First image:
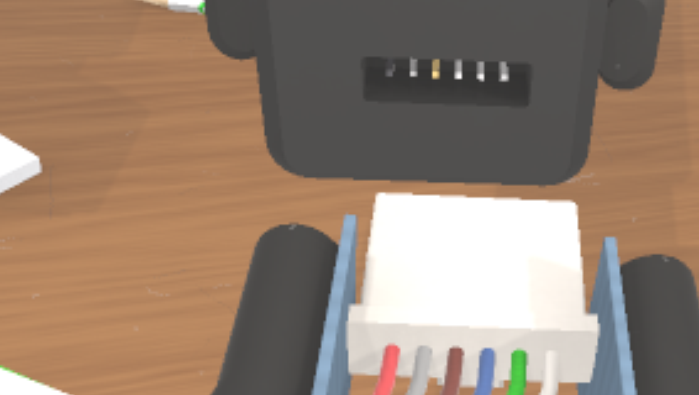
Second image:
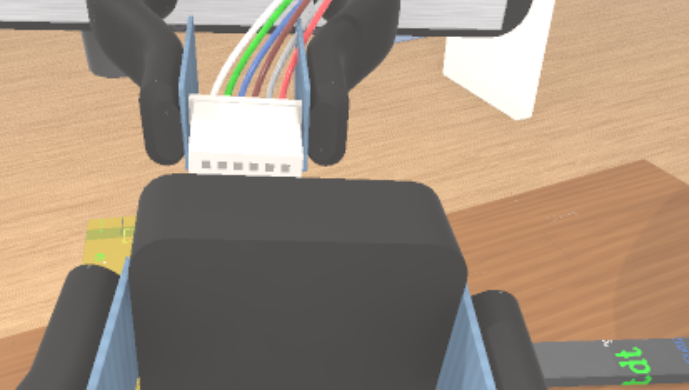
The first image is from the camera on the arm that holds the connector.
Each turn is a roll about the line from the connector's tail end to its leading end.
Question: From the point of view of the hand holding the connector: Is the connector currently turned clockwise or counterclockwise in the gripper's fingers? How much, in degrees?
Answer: counterclockwise, 3 degrees
